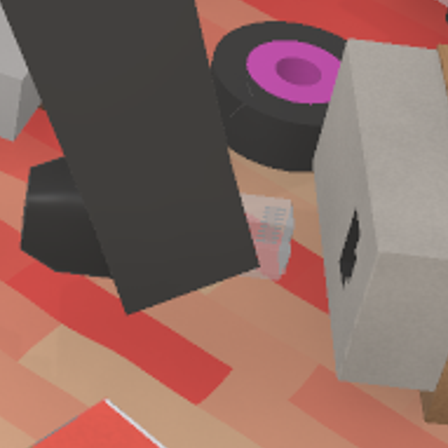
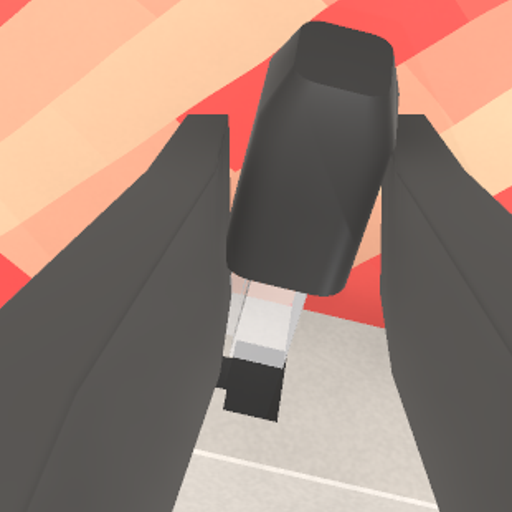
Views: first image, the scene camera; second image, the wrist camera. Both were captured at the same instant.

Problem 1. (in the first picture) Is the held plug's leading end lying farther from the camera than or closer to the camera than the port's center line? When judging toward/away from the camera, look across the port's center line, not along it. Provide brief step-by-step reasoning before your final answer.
The first picture: tip at (286,240), port at (349,248)
The second picture: tip at (261,328), port at (256,380)
Let g be the gap along the axis, d the offset away from the first picture's camera, and s the offset downward in the first picture
s ≈ 0.0 mm
In the first picture it looks 10.1 mm out along the axis: 0.98 g + 0.22 d = 10.1
In the second picture it looks -1.2 mm across the axis (right is positive): 0.69 d - 0.72 s = -1.2
Solving: g = 10.7 mm, d = -1.7 mm
Final answer: Closer
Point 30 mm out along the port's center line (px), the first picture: (165,226)
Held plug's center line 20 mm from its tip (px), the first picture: (162,225)
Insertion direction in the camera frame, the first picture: [0.99, 0.12, 0.08]
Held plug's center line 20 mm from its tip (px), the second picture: (297,211)
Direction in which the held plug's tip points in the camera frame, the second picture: [-0.23, 0.75, 0.63]
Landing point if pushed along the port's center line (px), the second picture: (244,384)
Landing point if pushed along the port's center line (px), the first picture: (351,248)
